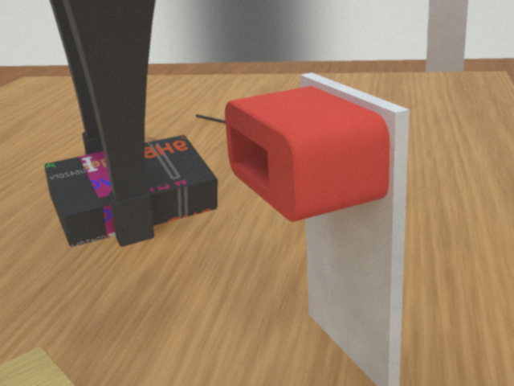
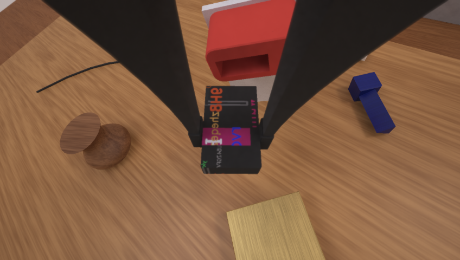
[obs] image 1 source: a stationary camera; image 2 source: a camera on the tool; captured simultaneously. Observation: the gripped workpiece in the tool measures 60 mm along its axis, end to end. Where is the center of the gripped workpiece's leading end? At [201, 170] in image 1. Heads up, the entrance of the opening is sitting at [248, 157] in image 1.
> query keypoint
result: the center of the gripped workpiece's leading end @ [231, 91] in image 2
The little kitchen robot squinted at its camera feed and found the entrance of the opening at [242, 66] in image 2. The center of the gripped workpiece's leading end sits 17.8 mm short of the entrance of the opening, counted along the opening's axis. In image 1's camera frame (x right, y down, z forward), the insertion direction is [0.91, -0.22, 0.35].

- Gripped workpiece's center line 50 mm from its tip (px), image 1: [81, 198]
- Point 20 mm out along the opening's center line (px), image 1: [203, 167]
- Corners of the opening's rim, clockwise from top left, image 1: [229, 125], [267, 150], [269, 193], [232, 163]
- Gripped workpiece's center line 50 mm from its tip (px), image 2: [231, 156]
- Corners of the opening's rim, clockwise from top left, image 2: [214, 62], [267, 53], [269, 71], [221, 77]
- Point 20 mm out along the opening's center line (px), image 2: [242, 88]
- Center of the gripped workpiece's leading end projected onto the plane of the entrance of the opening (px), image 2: [231, 72]
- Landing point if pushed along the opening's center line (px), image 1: [240, 161]

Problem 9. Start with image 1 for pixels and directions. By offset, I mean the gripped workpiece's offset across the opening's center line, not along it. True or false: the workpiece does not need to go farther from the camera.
True

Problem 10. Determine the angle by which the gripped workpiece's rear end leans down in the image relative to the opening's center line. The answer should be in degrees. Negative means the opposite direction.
0.8

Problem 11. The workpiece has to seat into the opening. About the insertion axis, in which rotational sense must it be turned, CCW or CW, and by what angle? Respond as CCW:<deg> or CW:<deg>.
CCW:14.4

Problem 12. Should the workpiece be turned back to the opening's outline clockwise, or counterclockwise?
counterclockwise

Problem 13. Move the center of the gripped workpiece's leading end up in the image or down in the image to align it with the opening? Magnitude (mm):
Up, 1.0 mm

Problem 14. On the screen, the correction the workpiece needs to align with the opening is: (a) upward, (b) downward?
(a) upward

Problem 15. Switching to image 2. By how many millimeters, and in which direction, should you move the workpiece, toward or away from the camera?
7.0 mm toward the camera

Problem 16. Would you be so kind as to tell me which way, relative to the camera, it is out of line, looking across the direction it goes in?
Away from the camera
